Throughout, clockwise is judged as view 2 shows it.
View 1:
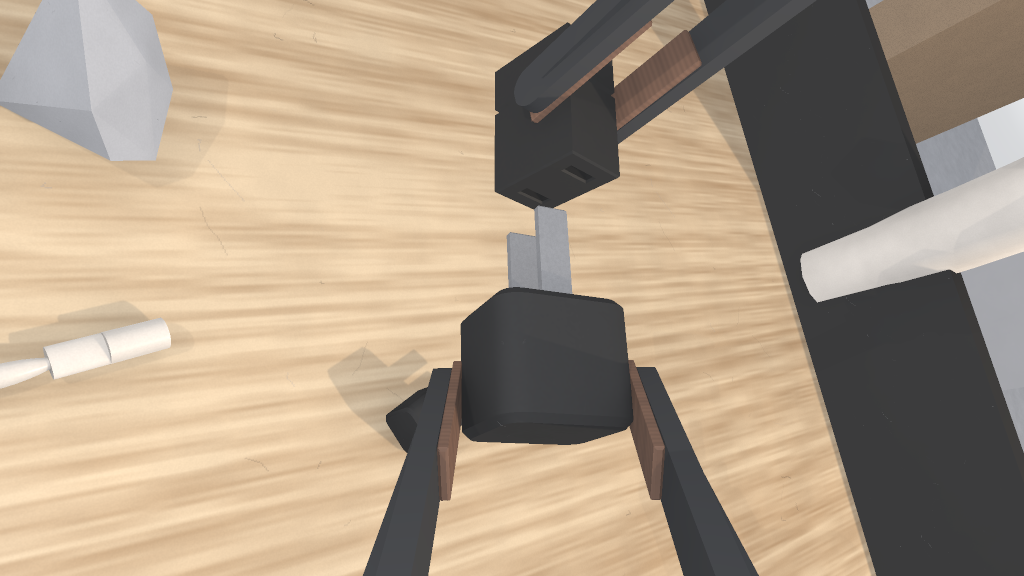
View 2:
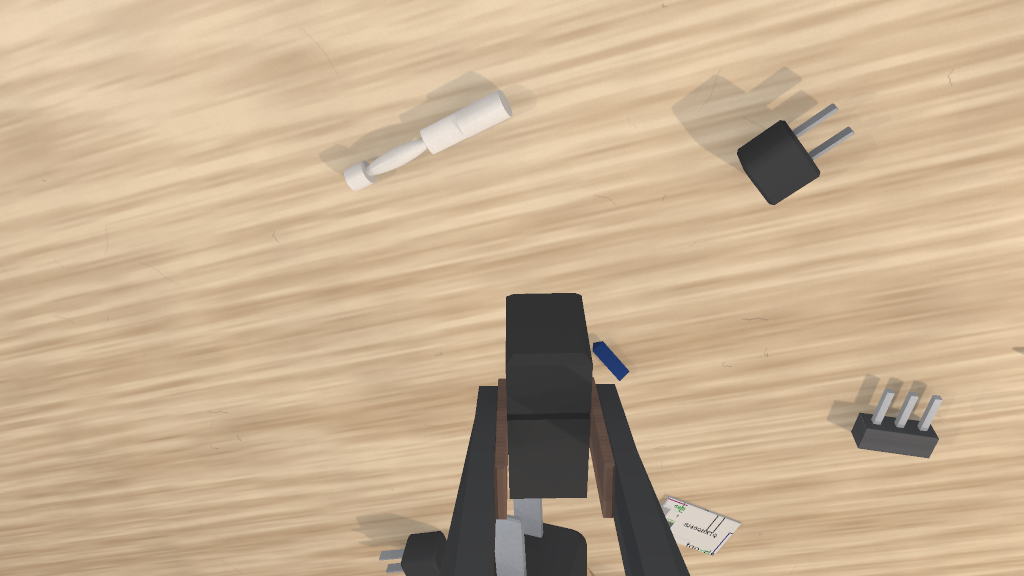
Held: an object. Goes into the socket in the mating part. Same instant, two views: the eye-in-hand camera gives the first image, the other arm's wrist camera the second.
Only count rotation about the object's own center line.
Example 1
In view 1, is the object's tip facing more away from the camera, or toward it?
Away
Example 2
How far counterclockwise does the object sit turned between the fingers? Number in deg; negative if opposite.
26
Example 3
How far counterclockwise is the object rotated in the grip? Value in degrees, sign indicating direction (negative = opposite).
26
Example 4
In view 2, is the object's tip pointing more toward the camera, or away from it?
Toward
